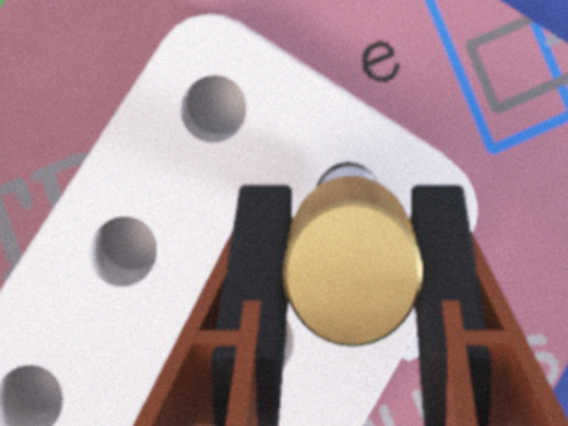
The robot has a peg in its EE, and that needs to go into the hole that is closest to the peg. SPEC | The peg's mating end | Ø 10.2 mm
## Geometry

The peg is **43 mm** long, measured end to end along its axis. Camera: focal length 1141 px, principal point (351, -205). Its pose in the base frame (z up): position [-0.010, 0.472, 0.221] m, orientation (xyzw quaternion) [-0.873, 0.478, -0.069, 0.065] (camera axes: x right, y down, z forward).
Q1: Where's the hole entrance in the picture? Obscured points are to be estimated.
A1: (347, 196)

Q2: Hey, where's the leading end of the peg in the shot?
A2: (349, 201)

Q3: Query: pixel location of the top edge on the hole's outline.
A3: (347, 161)

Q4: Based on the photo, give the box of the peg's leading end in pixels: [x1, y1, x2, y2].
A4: [316, 166, 382, 235]

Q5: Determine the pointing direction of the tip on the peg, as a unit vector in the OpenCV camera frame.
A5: [-0.01, 0.16, 0.99]

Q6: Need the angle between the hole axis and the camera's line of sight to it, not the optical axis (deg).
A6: 9.6

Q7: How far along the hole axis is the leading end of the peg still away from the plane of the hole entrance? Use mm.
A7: Can't tell exactly from nearly end-on: probably 0 to 8 mm. A side view would settle it.

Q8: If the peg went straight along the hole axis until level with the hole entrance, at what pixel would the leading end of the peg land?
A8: (347, 196)

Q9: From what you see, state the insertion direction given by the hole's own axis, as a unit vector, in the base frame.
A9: [0.00, 0.00, -1.00]

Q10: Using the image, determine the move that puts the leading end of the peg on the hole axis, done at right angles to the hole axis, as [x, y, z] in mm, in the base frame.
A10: [0.0, 0.0, 0.0]

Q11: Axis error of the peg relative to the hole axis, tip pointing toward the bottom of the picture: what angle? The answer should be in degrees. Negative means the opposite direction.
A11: -1.4

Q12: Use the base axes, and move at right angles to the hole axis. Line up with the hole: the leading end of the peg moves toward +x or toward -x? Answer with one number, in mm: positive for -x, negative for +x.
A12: 0

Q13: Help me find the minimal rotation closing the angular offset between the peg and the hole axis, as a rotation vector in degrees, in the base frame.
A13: [2, 3, 0]

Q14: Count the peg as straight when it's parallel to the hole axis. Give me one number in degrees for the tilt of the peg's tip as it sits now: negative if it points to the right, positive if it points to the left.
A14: -2.7°

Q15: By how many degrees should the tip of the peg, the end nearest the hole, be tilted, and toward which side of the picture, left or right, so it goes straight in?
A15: 2.7° to the left
